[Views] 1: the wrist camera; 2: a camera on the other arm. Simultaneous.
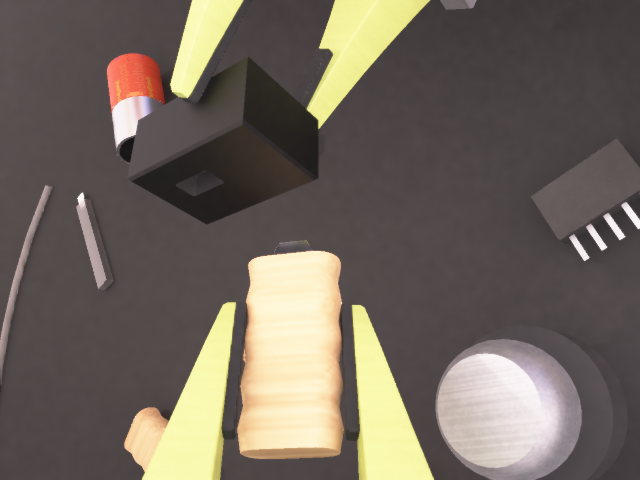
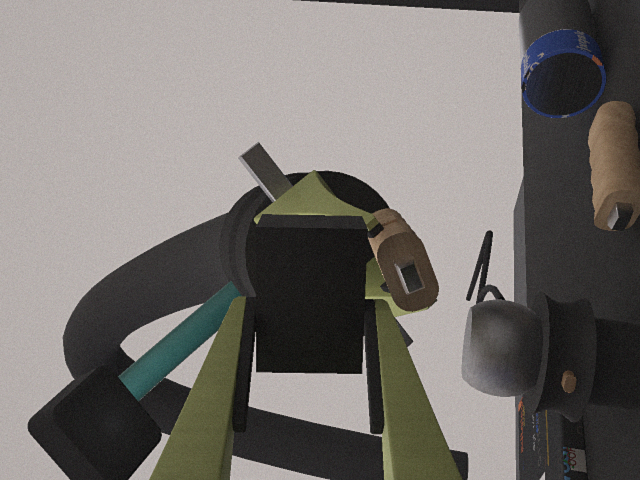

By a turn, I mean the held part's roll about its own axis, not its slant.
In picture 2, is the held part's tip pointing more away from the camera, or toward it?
toward
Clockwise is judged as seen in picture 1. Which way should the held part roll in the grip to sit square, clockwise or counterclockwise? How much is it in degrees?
clockwise, 15°
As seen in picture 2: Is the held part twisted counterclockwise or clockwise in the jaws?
clockwise
